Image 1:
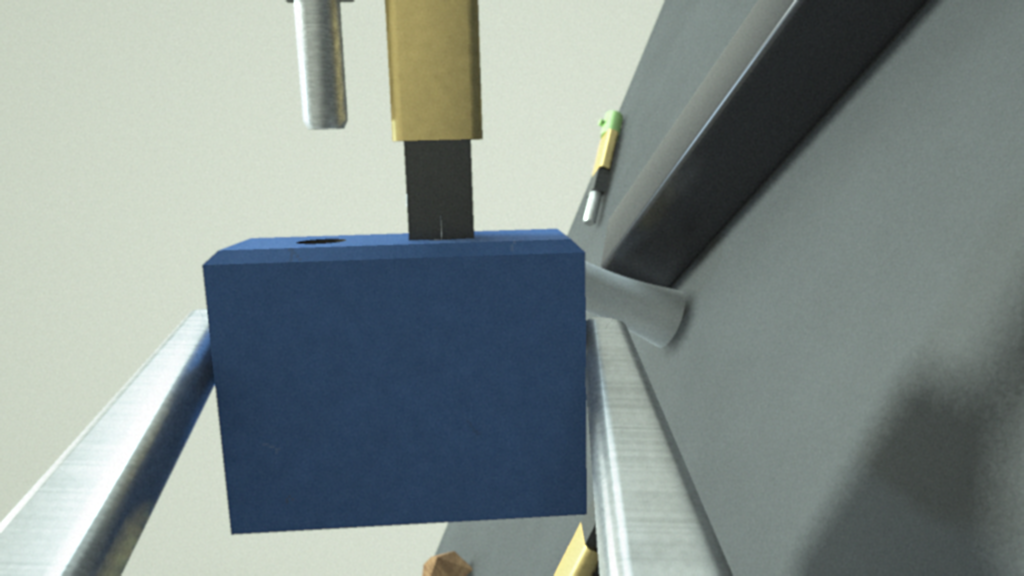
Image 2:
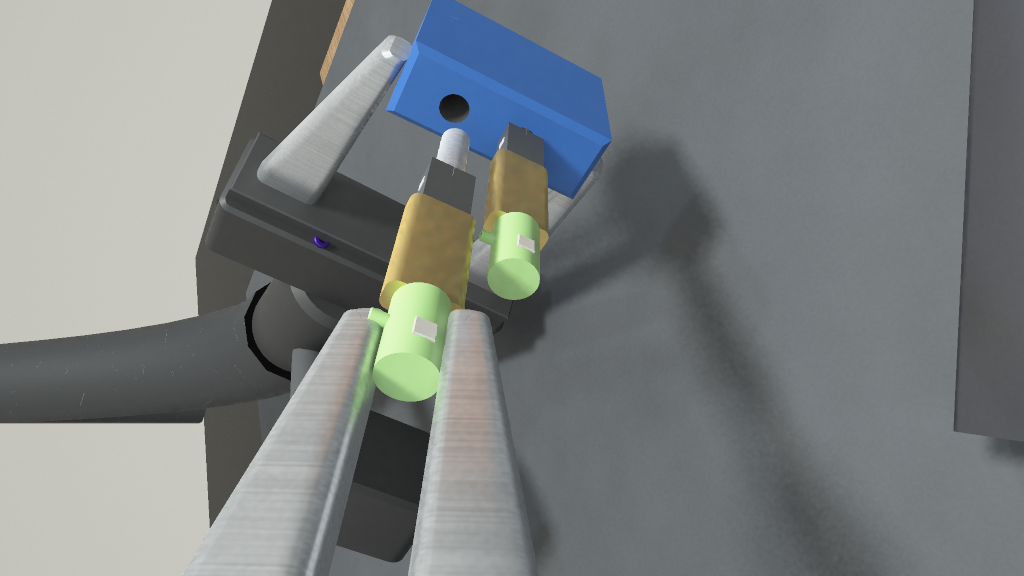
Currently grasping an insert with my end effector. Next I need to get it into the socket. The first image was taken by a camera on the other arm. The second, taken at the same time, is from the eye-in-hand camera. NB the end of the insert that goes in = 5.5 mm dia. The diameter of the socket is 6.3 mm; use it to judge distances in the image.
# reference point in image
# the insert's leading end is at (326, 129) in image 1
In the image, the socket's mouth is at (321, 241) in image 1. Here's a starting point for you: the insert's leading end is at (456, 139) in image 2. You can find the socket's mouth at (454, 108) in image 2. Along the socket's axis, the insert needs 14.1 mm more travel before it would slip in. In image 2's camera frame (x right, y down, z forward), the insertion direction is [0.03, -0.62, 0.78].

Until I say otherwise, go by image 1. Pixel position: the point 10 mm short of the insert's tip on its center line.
(320, 46)
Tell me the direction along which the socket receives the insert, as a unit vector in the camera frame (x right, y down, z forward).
[0.02, 0.98, 0.19]
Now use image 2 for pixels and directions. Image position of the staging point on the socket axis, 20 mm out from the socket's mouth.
(444, 153)
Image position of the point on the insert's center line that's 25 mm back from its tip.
(442, 207)
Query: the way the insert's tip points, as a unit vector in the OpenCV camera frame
[0.03, -0.62, 0.78]
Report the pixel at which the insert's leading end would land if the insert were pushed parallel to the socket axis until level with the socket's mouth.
(462, 108)
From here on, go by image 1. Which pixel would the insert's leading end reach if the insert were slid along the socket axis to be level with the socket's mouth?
(334, 240)
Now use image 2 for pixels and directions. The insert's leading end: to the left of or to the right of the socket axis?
right
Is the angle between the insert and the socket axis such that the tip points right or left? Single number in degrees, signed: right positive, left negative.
0
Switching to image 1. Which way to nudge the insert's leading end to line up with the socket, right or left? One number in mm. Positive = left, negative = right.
2
